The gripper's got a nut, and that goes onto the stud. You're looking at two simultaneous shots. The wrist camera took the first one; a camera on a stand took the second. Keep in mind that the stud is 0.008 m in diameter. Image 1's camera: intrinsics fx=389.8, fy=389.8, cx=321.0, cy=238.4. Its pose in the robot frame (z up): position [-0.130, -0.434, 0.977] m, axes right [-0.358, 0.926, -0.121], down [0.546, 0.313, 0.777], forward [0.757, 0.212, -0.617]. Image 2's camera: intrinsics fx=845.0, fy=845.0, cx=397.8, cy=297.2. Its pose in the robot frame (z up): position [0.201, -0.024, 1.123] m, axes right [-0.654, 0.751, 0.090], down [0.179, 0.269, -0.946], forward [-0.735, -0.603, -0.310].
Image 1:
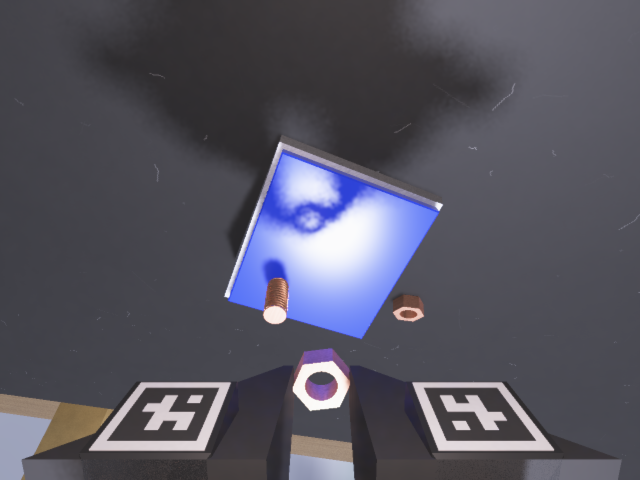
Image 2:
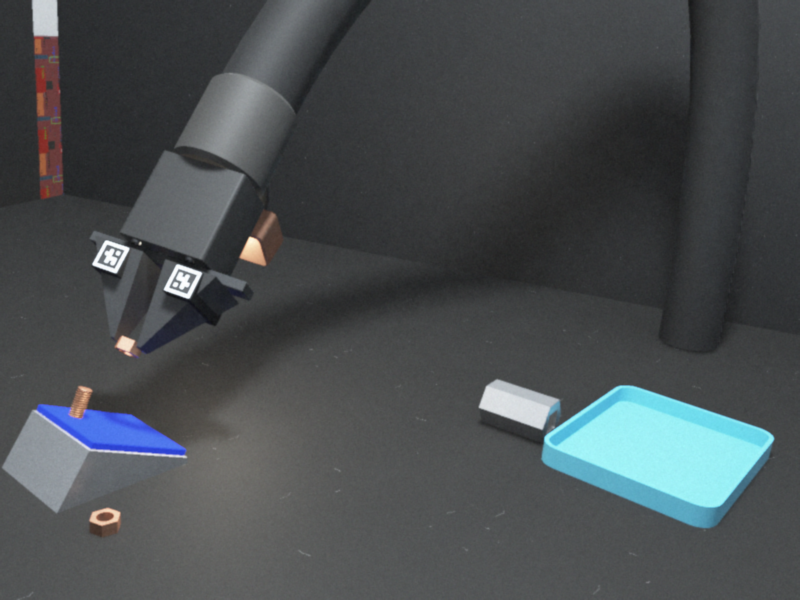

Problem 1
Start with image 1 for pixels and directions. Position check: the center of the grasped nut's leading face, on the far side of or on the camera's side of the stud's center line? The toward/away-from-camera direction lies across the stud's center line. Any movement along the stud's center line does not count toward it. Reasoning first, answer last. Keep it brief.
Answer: Image 1: leading end at (321, 371), stud at (274, 315)
Image 2: leading end at (126, 353), stud at (85, 388)
Let g be the gap along the axis, d the offset away from image 1's camera, and s the offset to the right in image 1
s ≈ 14.2 mm
In image 1 it looks 13.4 mm out along the axis: 0.66 g + 0.75 d - 0.06 s = 13.4
In image 2 it looks 24.1 mm out along the axis: 0.98 g - 0.17 d - 0.12 s = 24.1
Solving: g = 25.7 mm, d = -3.6 mm
Answer: camera's side
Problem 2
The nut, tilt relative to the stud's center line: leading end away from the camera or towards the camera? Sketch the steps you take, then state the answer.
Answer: Leading end at (321, 371)
10 mm back along its center line: (321, 394)
If it were straight, that would be at (322, 403)
The difference has a component of 8.1 px towards the camera
At about 2.73 px/mm, that's 8.1 / 2.73 = 3.0 mm
Its back end leans asin(3.0 / 10) = 17° that way, so its leading end points away from the camera
Answer: away
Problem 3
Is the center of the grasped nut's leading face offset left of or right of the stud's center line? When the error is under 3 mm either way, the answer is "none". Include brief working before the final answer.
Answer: Leading end at (321, 371), stud at (274, 315)
Gap along the axis ≈ 25.8 mm
Pushed straight on, it lands at (319, 307)
Its miss has a component of 43.9 px right
Scale that way ≈ 3.09 px/mm
Offset = 43.9 / 3.09 = 14.2 mm
Answer: right
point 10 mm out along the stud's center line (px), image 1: (272, 337)
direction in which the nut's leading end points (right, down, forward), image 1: [0.00, -0.22, 0.98]
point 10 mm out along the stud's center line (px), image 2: (91, 371)
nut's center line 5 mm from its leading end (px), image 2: (130, 344)
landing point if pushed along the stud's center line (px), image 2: (110, 398)
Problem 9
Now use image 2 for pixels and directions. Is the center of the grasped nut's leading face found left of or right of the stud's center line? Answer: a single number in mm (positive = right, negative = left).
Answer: 13.8
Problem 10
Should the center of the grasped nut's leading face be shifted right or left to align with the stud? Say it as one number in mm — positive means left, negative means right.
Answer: 13.8
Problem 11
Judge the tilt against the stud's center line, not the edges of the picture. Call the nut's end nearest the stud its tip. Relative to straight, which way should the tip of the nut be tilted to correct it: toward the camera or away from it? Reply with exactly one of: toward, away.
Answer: away
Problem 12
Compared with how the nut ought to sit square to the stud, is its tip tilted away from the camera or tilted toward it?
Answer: Toward it
